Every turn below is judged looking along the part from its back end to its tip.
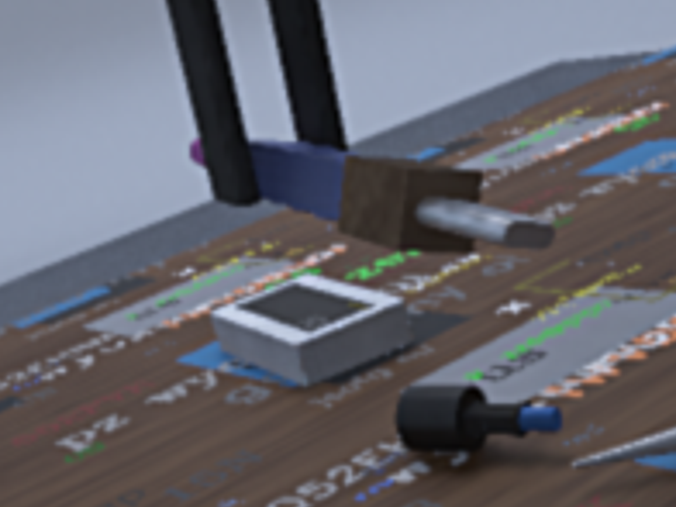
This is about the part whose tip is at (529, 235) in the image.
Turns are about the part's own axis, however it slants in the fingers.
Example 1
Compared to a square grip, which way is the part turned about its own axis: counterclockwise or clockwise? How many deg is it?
Counterclockwise, 19°
